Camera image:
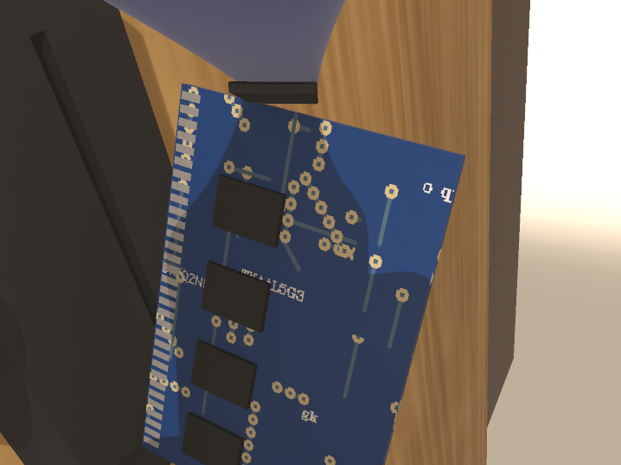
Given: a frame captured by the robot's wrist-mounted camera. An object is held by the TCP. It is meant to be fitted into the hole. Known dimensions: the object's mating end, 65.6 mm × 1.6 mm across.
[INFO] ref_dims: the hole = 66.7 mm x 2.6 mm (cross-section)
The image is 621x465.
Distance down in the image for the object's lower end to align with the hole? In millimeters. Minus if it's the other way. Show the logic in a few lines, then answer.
Leading end at (162, 282), hole at (124, 240)
Gap along the axis ≈ 5.0 mm
Pushed straight in, it lands at (139, 277)
Its miss has a component of 33.4 px down in the image
Scale that way ≈ 5.86 px/mm
Offset = 33.4 / 5.86 = 5.7 mm
So: -5.7
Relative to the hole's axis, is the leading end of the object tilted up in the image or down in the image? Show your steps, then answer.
Leading end at (162, 282)
30 mm back along its center line: (311, 342)
If it were straight, that would be at (315, 315)
The difference has a component of 28.7 px down in the image
At about 6.52 px/mm, that's 28.7 / 6.52 = 4.4 mm
Its rear end leans asin(4.4 / 30) = 8° that way, so its leading end points up in the image
So: Up
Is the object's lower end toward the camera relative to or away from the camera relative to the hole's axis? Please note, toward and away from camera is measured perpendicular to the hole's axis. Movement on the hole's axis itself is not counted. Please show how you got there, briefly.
Leading end at (162, 282), hole at (124, 240)
Gap along the axis ≈ 5.0 mm
Pushed straight in, it lands at (139, 277)
Its miss has a component of 22.4 px away from the camera
Scale that way ≈ 4.24 px/mm
Offset = 22.4 / 4.24 = 5.3 mm
So: Away
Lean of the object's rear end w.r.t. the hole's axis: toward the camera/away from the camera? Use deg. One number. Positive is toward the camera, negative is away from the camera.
-2
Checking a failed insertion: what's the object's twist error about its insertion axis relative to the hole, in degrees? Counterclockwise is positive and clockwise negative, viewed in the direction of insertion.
-26°
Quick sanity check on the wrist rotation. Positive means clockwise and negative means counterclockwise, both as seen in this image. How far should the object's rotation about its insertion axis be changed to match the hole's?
-26°
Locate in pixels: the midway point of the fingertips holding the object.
(290, 323)
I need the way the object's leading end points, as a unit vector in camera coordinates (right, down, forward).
[-0.87, -0.33, 0.36]
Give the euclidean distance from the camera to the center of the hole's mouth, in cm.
11.4 cm
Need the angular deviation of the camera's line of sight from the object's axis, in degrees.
52
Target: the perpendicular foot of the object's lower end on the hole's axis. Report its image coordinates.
(147, 244)
